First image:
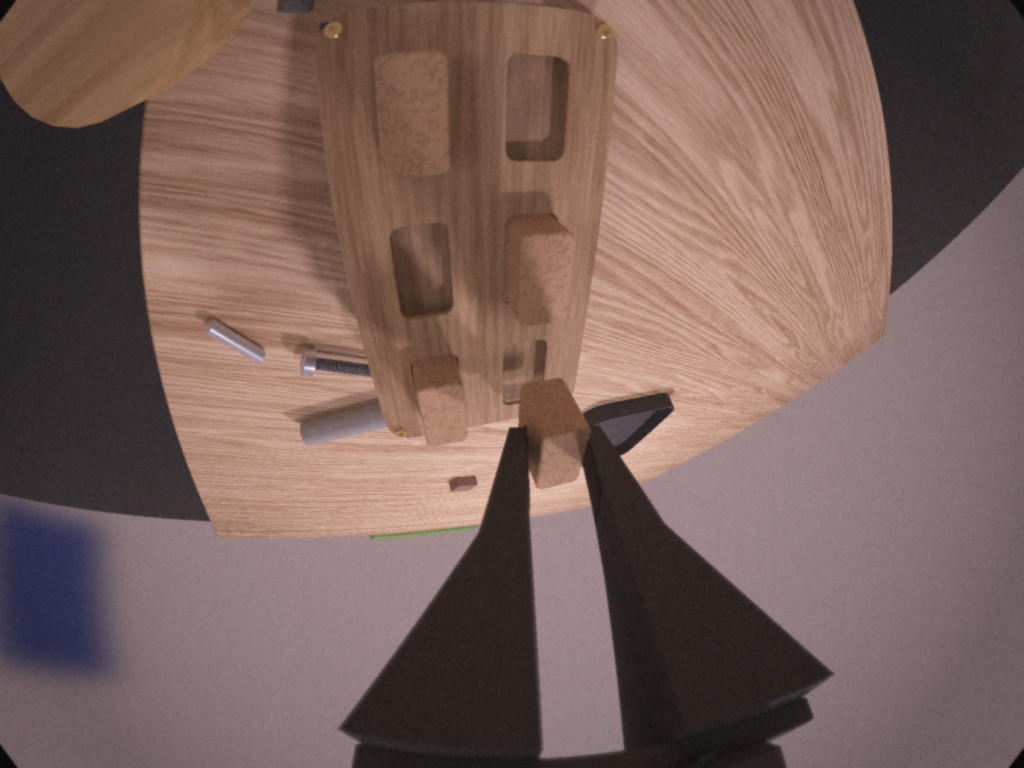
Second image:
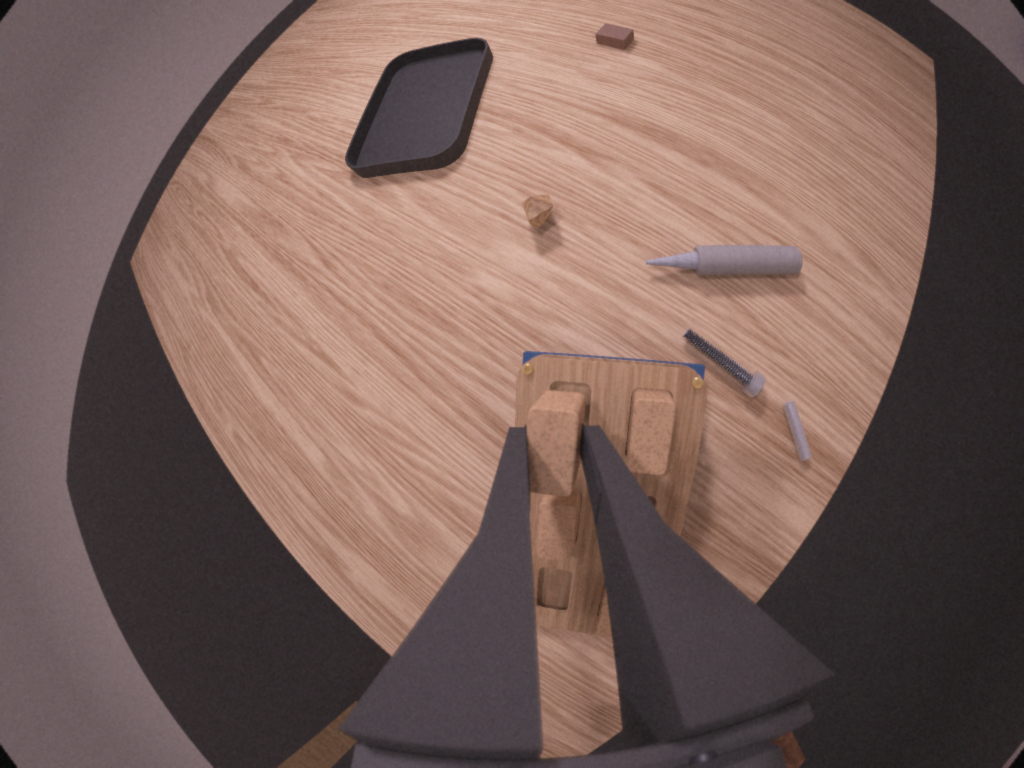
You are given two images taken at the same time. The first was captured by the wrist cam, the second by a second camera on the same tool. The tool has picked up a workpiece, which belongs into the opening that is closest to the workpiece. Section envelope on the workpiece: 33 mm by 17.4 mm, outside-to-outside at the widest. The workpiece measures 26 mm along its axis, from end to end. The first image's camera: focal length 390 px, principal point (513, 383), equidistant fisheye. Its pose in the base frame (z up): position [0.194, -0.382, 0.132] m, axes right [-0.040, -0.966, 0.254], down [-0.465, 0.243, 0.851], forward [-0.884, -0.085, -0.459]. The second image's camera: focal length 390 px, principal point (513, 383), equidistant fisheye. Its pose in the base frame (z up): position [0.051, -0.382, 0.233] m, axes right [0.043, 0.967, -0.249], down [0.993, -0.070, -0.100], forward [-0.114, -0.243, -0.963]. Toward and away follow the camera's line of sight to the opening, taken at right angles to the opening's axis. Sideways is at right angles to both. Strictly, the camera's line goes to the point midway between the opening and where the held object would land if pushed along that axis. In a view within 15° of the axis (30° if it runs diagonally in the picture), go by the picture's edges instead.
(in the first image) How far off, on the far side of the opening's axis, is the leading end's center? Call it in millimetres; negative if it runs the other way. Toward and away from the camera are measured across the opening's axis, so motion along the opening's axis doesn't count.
1.3
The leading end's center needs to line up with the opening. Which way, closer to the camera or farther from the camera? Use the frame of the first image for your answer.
Closer
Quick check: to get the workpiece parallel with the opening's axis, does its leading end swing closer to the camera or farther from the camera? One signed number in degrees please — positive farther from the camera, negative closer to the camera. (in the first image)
0
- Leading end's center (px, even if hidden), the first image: (539, 410)
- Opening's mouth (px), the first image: (524, 374)
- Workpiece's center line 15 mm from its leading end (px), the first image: (552, 438)
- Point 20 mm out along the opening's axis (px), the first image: (539, 407)
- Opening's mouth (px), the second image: (568, 418)
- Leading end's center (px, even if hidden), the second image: (562, 430)
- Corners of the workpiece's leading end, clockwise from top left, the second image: (544, 390), (584, 394), (578, 467), (541, 463)
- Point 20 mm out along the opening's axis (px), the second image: (561, 433)
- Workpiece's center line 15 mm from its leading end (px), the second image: (555, 443)
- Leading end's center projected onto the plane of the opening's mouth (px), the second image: (568, 415)
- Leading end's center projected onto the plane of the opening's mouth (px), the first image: (524, 376)
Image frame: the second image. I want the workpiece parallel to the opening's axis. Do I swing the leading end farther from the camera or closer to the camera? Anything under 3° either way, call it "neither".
neither
